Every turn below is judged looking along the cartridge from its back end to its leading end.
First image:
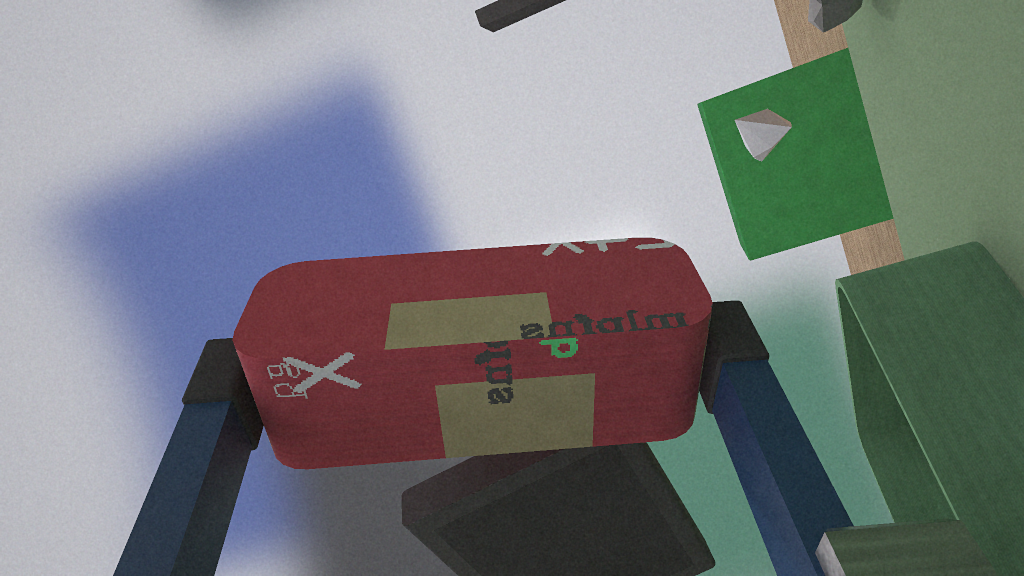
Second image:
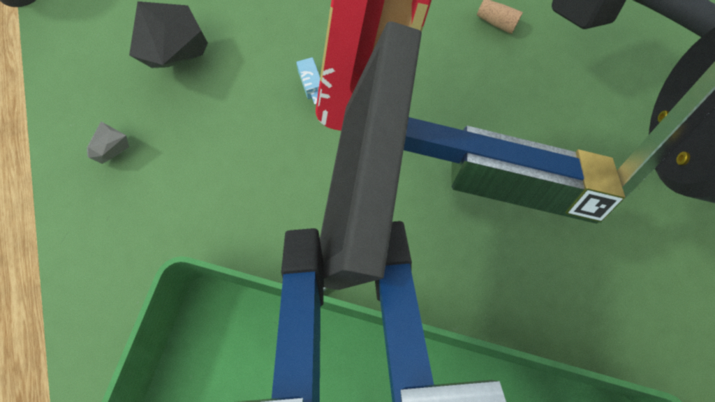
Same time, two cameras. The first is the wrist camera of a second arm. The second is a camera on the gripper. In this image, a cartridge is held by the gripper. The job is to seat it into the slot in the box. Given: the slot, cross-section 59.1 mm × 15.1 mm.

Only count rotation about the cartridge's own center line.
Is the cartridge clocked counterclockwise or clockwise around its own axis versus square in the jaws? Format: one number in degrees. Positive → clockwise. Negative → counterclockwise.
15
